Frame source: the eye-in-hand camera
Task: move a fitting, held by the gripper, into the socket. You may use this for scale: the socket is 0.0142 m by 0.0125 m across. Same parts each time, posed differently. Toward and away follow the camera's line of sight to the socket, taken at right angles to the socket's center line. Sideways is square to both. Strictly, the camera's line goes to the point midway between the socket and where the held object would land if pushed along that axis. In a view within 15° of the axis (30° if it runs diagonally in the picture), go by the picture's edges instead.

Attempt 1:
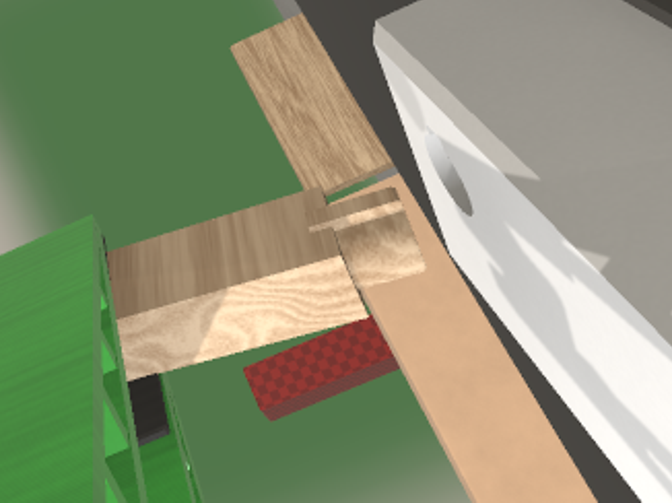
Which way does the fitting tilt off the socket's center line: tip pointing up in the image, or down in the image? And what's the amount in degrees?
down, 6.8°

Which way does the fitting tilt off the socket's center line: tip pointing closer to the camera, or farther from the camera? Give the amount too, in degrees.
closer, 8.6°

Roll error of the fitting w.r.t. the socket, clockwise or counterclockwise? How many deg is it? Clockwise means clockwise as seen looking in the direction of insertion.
clockwise, 3.2°

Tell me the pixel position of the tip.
[412, 230]

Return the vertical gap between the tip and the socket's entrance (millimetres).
8.7 mm

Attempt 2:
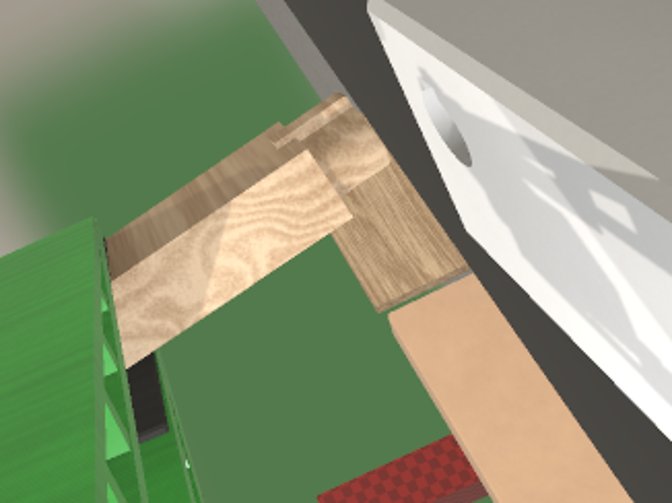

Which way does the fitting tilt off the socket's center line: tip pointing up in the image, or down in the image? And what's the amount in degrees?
up, 7.5°

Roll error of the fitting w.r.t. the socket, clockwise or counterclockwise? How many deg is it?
counterclockwise, 5.1°

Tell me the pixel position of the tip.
[367, 131]

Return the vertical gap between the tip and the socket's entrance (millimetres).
10.1 mm

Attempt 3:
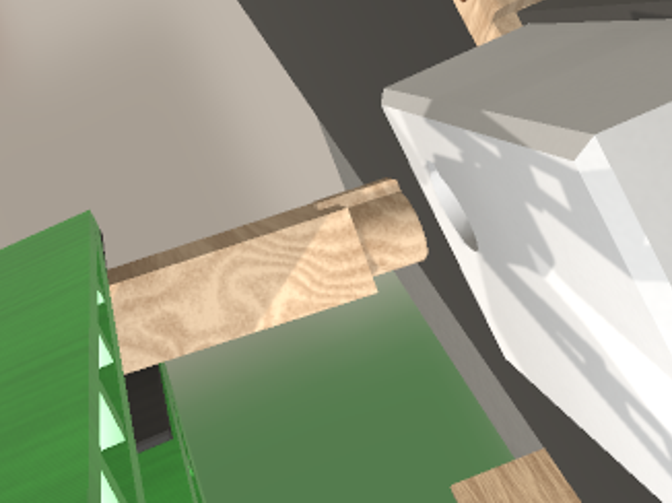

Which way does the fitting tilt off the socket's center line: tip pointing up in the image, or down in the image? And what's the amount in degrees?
down, 5.0°

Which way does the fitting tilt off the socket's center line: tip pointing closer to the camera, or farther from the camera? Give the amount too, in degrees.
farther, 6.5°

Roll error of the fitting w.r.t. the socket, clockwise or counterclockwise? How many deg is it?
counterclockwise, 2.5°

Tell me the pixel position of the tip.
[410, 223]

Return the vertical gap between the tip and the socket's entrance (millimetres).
5.9 mm

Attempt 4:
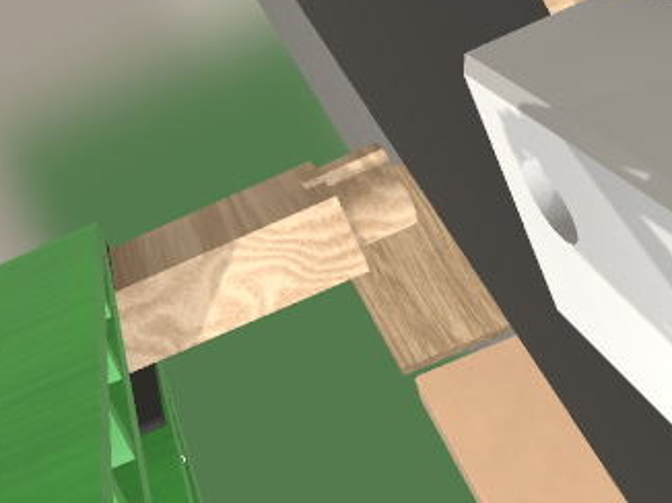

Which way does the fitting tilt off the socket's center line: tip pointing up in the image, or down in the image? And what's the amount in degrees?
0.0°

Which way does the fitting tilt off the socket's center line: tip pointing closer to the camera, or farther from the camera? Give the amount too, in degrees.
0.0°

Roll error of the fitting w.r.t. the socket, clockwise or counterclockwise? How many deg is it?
counterclockwise, 2.1°

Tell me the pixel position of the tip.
[398, 187]

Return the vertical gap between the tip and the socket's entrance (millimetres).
16.9 mm

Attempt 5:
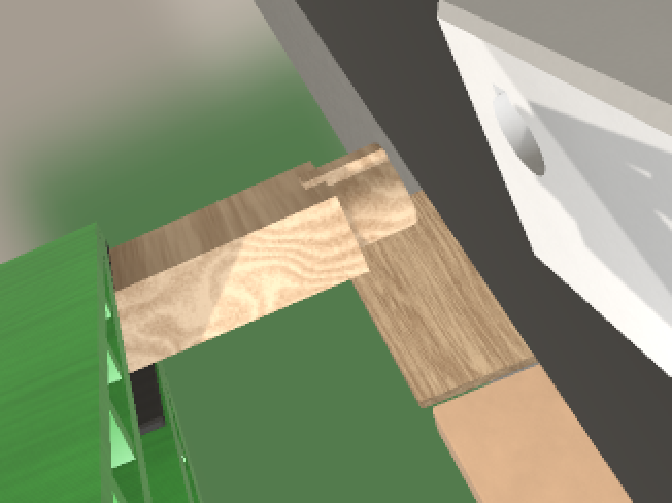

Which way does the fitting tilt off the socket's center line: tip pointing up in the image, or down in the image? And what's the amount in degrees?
0.0°

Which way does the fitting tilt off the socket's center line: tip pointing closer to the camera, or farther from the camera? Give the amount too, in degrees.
0.0°

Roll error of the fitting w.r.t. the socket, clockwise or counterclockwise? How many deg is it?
0.0°

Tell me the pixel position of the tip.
[398, 187]

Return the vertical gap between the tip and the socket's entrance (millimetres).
18.2 mm

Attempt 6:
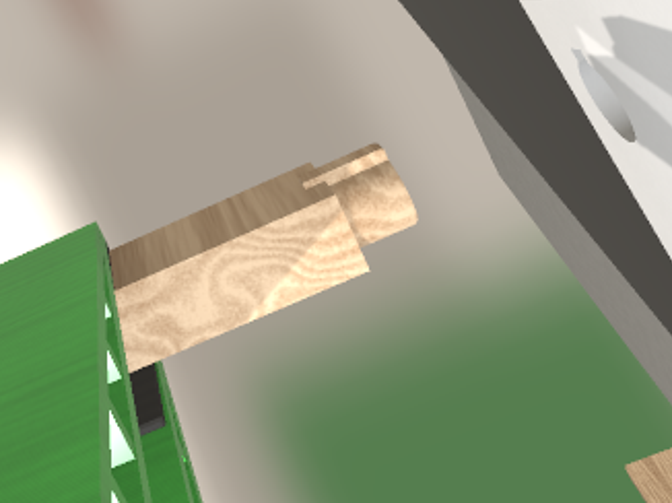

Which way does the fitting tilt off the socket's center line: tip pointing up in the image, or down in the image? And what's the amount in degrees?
down, 1.2°

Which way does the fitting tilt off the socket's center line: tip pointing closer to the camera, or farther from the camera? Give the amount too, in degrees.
farther, 7.7°

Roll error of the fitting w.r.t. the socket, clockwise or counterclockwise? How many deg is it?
clockwise, 15.0°

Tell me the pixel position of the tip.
[399, 187]

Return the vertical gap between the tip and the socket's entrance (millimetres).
29.3 mm

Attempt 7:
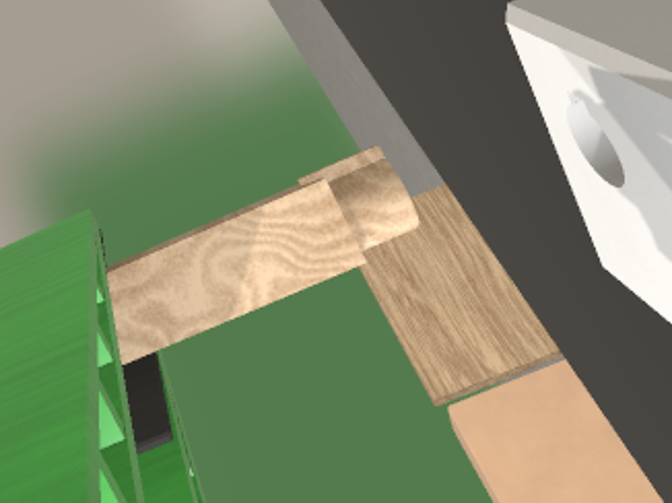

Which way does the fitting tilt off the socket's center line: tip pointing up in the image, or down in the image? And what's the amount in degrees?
0.0°

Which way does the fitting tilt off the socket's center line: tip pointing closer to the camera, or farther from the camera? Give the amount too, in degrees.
0.0°

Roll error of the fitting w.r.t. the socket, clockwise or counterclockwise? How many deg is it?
counterclockwise, 22.3°

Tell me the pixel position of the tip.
[400, 191]

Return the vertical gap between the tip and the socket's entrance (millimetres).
26.0 mm

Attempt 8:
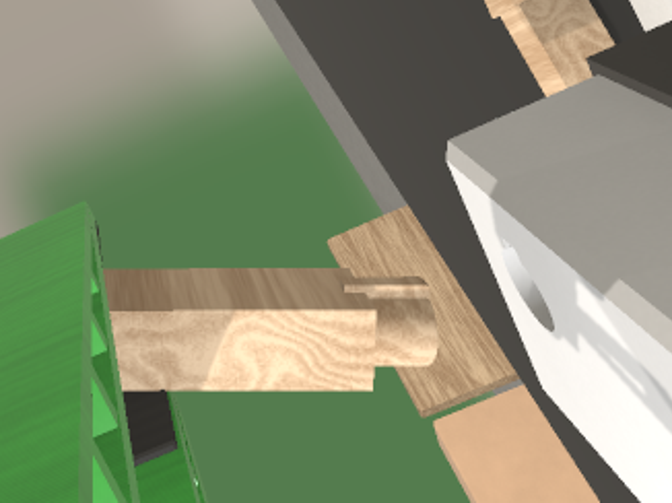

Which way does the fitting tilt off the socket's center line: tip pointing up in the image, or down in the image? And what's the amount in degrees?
down, 20.6°

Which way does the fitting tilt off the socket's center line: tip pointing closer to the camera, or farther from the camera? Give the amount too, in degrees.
farther, 13.7°

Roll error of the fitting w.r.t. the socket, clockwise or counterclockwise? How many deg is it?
counterclockwise, 1.9°

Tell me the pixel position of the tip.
[424, 326]

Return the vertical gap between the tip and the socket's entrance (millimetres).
15.1 mm
